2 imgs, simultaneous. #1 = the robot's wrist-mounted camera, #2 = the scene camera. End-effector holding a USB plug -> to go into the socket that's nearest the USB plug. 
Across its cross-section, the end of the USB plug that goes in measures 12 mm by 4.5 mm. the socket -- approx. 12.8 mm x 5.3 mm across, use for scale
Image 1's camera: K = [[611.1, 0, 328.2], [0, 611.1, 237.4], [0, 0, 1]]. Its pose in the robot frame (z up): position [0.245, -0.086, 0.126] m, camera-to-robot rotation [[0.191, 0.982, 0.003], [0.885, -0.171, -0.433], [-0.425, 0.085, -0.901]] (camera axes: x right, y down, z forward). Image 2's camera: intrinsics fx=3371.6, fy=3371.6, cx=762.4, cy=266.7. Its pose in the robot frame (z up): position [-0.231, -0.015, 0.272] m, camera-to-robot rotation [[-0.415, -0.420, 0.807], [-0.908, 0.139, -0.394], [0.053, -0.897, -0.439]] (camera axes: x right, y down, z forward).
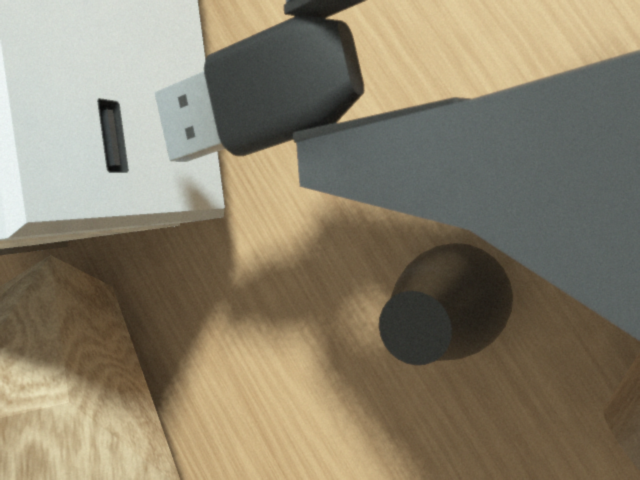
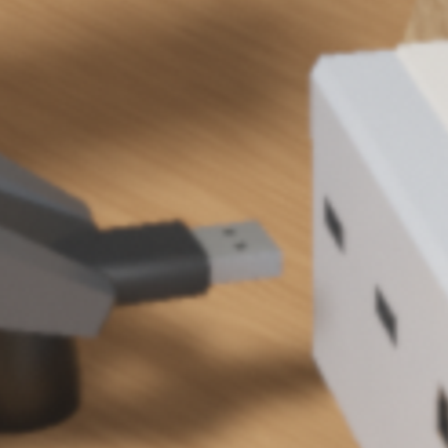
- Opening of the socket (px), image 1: (113, 136)
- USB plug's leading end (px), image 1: (170, 127)
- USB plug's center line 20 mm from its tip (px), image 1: (265, 91)
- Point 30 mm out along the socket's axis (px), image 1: (260, 103)
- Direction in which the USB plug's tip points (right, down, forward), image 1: [-0.86, 0.20, 0.47]
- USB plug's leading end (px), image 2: (269, 247)
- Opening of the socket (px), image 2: (333, 224)
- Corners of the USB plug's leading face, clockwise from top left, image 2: (257, 218), (283, 250), (282, 277), (256, 245)
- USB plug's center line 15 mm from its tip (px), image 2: (175, 259)
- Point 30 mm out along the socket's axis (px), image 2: (140, 244)
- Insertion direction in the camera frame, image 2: [0.94, -0.11, 0.33]
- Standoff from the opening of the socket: 10.0 mm
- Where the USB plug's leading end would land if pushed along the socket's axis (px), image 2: (333, 241)
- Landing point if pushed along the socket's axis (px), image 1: (125, 137)

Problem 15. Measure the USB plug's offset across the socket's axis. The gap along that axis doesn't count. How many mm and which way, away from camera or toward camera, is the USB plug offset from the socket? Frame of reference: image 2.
1.4 mm away from the camera.

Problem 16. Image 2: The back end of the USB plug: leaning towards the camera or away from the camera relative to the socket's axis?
Towards

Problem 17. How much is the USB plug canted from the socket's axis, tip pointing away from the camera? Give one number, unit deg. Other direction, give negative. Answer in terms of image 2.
6.6

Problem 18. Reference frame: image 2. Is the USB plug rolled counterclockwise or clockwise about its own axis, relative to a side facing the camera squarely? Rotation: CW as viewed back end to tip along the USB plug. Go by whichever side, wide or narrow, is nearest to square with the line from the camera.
Clockwise
